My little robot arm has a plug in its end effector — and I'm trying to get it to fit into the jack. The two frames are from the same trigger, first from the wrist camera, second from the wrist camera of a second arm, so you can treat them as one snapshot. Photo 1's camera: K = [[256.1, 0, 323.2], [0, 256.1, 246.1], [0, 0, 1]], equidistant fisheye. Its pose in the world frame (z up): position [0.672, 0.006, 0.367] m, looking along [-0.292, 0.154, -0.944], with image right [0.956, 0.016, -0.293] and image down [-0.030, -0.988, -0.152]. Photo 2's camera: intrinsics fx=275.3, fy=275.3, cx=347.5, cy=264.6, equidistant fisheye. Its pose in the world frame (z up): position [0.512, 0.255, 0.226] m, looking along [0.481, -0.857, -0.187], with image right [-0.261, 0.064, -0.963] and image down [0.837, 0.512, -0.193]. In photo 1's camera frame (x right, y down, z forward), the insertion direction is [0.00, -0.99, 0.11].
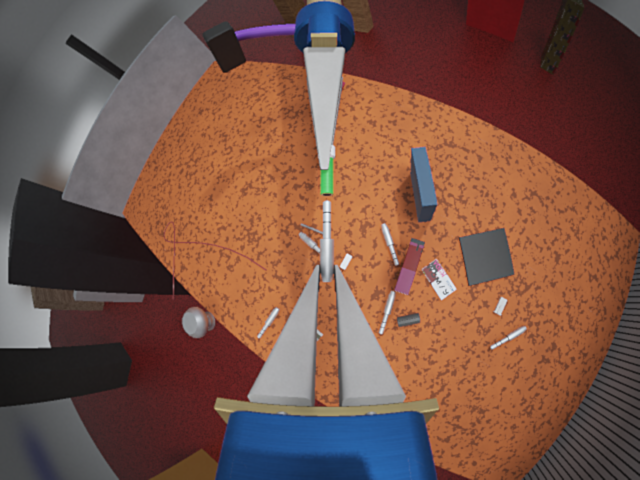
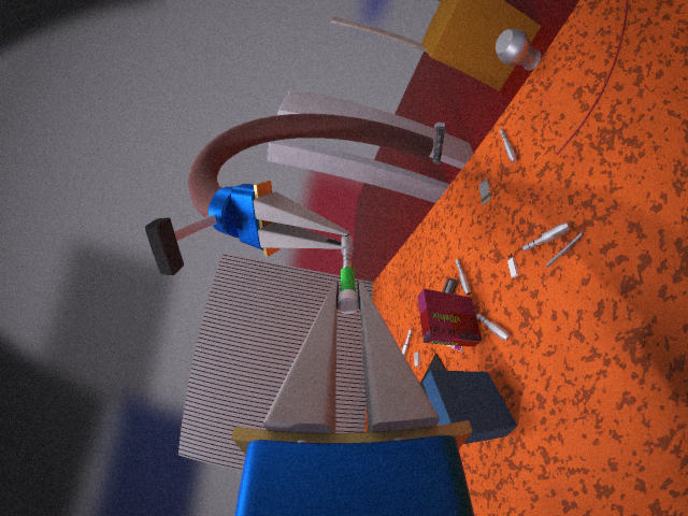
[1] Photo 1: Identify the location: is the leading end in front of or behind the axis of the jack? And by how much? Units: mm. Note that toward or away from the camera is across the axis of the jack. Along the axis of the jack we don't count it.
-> 0.0 mm
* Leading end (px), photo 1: [327, 201]
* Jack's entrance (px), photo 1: [326, 194]
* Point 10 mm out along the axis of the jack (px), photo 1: [327, 206]
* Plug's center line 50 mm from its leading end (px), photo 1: [327, 265]
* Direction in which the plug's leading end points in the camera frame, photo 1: [0.00, -0.99, 0.11]
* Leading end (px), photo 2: [347, 268]
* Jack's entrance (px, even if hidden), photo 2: [347, 272]
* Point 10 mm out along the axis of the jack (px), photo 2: [347, 265]
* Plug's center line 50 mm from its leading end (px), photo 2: [346, 241]
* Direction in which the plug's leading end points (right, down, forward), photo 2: [0.01, 0.50, -0.86]
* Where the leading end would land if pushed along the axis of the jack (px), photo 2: [347, 272]
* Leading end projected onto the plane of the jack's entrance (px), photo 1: [326, 194]
